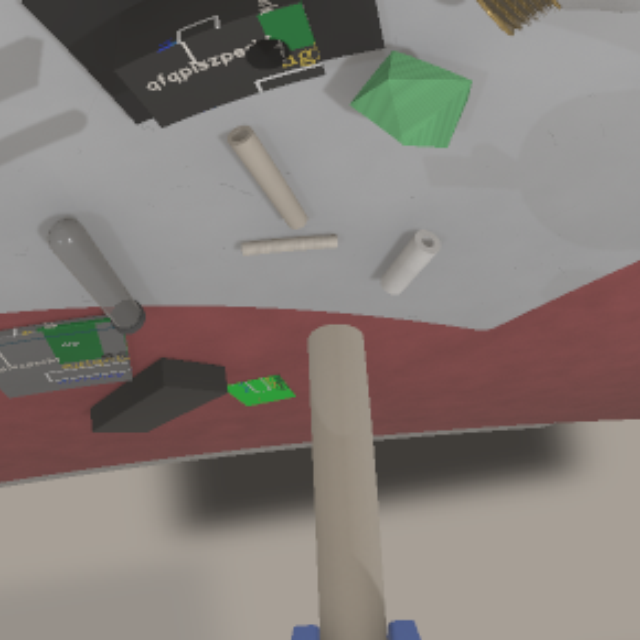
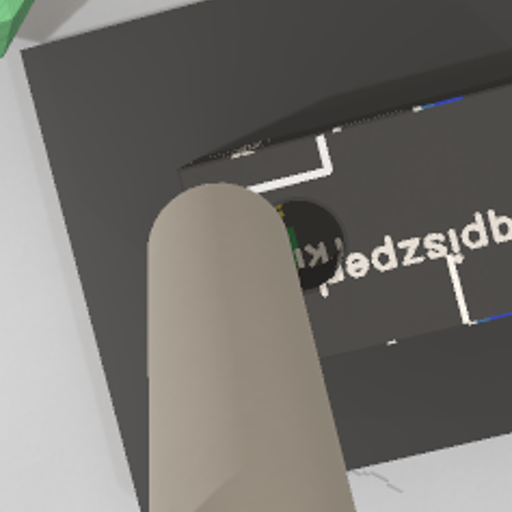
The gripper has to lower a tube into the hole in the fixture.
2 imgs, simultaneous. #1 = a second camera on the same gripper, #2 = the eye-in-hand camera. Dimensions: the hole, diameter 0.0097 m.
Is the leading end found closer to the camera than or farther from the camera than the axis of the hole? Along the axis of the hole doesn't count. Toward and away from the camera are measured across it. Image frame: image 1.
farther

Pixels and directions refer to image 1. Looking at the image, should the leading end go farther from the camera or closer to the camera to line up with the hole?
closer

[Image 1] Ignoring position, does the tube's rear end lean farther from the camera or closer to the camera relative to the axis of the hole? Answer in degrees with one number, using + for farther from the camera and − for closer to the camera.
-14

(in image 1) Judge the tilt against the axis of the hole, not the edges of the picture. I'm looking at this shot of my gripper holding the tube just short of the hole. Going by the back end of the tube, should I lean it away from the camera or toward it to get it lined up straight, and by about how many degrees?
Away from the camera, 14°

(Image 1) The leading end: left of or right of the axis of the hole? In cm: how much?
right, 0.24 cm

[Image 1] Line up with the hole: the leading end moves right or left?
left

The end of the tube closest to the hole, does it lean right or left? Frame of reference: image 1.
It leans right.
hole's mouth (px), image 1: [268, 55]
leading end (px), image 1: [335, 339]
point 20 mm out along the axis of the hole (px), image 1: [278, 108]
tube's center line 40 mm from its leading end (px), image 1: [350, 577]
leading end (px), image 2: [218, 250]
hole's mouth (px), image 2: [298, 246]
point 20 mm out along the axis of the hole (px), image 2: [292, 266]
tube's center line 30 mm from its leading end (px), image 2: [242, 442]
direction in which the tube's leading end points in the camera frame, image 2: [0.00, -0.27, 0.96]
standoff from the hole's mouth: 7.13 cm
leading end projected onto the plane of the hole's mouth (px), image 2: [269, 184]
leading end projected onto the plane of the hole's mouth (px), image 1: [283, 74]

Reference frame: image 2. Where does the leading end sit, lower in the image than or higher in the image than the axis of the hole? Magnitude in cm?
higher, 0.65 cm
